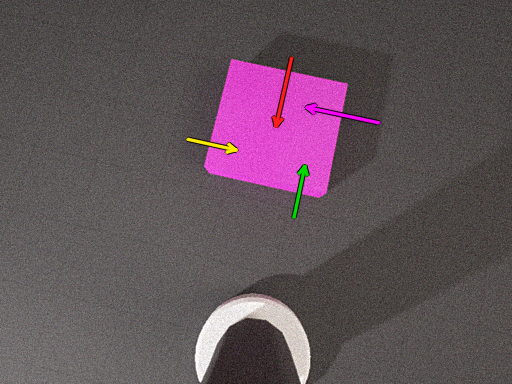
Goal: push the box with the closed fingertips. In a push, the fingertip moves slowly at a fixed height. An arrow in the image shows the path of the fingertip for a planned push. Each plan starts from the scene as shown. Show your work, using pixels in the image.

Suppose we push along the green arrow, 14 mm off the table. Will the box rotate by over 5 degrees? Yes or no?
Center of mass: [276, 129]
Path: [294, 217] to [304, 166]
Looking along the push, its line passes 31 mm right of the center of mass.
Pushing on the right turns it counterclockwise.
Answer: Yes

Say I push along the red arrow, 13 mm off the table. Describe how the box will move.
Center of mass: [276, 129]
Path: [291, 58] to [276, 125]
Looking along the push, its line passes 1 mm right of the center of mass.
That leaves almost no lever to turn it.
Answer: It slides along with almost no turn.
